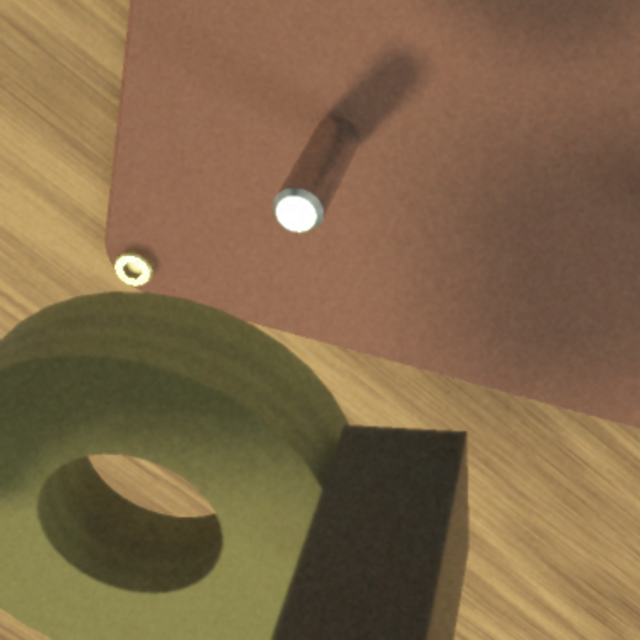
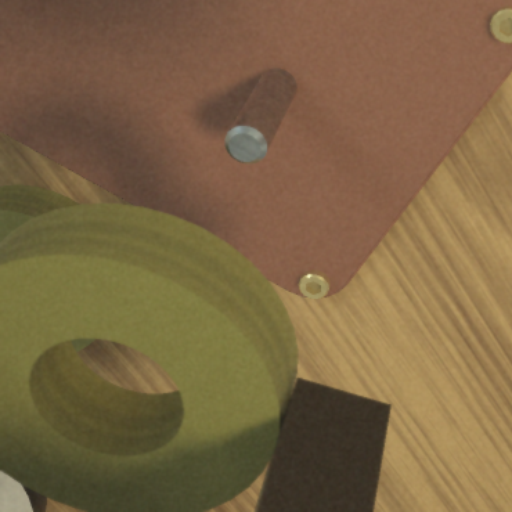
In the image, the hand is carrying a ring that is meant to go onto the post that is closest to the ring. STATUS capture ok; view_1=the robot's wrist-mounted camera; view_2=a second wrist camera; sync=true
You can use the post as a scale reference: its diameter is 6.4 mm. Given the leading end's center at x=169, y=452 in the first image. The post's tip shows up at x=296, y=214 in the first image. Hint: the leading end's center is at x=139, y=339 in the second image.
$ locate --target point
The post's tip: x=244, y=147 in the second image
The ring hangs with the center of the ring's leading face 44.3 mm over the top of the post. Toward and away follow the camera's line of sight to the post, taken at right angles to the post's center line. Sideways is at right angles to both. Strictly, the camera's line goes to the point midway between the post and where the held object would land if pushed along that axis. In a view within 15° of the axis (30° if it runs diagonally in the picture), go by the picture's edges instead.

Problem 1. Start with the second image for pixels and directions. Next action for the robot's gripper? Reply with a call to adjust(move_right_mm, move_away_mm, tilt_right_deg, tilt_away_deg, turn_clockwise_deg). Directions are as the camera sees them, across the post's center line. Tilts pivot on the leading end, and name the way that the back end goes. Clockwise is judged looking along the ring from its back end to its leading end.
adjust(0.0, 0.1, 0, 0, 0)
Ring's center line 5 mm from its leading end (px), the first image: x=148, y=491
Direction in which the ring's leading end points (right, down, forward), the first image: [0.07, -0.49, 0.87]
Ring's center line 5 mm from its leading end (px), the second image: x=122, y=371
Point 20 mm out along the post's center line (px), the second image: x=205, y=219
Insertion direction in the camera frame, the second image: [0.07, -0.49, 0.87]
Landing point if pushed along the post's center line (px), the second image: x=244, y=147
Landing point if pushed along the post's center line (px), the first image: x=296, y=214
